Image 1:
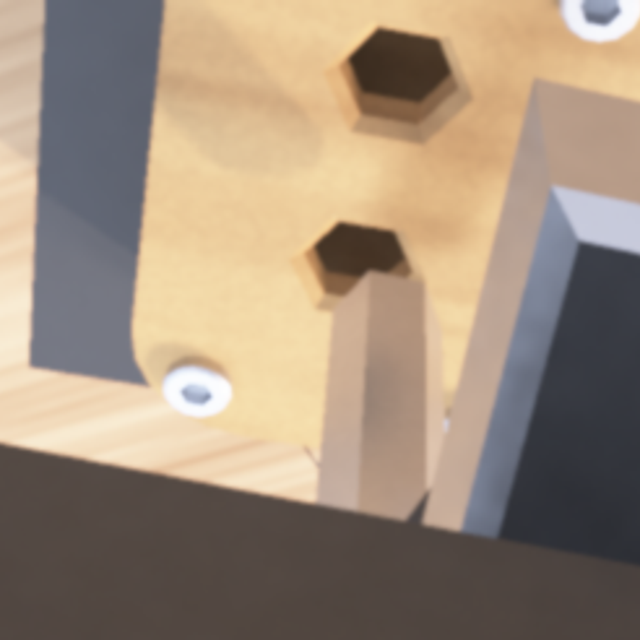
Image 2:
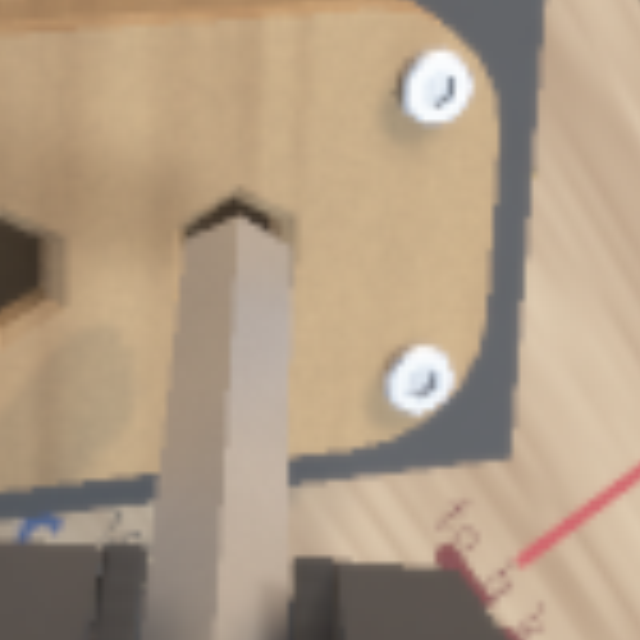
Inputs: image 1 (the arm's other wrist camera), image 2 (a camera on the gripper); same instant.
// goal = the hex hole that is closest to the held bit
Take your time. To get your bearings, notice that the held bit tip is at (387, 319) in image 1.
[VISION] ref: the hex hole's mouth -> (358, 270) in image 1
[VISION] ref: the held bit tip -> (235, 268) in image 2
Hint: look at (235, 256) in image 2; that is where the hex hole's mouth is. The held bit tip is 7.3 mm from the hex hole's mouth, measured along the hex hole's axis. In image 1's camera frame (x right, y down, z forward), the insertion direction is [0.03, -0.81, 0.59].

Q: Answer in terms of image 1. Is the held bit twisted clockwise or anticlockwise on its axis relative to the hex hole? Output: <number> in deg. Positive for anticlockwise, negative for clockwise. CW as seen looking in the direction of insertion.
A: -1
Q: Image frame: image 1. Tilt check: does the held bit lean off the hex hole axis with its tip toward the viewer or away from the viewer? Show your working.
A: If it were straight, the held bit would be seen about 43° from end-on
It's seen about 23° from end-on
Its back end leans 43 - 23 = 20° toward the viewer, so its tip points away from the viewer
Answer: Away
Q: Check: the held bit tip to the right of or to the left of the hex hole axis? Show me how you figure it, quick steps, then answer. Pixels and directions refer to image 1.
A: Tip at (387, 319), hex hole at (358, 270)
Gap along the axis ≈ 7.3 mm
Pushed straight in, it lands at (392, 250)
Its miss has a component of 32.5 px to the right
Scale that way ≈ 13.62 px/mm
Offset = 32.5 / 13.62 = 2.4 mm
Answer: Right
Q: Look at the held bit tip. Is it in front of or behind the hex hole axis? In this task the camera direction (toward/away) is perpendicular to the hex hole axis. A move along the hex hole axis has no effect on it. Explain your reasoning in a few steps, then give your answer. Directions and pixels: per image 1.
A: Image 1: tip at (387, 319), hex hole at (358, 270)
Image 2: tip at (235, 268), hex hole at (235, 256)
Let g be the gap along the axis, d the offset away from image 1's camera, and s the offset to the right in image 1
s ≈ 2.4 mm
In image 1 it looks 3.2 mm out along the axis: 0.66 g + 0.75 d - 0.01 s = 3.2
In image 2 it looks -0.5 mm across the axis (right is positive): 0.83 d + 0.55 s = -0.5
Solving: g = 7.4 mm, d = -2.2 mm
Answer: In front
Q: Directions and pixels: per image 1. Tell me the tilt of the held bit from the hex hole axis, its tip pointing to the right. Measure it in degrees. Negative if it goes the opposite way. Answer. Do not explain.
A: -1
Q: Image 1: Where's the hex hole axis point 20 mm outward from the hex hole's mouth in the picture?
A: (342, 469)
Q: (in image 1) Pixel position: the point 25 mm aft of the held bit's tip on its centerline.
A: (382, 483)
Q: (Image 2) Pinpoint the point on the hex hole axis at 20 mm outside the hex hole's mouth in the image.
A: (337, 369)
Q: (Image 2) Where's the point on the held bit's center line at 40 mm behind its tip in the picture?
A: (218, 579)
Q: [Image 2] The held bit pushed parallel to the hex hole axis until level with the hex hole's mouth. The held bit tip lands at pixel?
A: (202, 231)
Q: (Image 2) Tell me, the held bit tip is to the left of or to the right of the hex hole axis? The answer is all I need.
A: Left
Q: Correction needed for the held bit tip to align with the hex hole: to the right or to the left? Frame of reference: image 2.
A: Right
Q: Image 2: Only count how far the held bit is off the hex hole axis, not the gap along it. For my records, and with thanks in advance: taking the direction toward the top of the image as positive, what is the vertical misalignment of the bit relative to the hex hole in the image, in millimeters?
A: +2.1 mm
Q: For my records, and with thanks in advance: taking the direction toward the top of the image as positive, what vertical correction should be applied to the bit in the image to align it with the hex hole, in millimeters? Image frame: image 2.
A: -2.1 mm
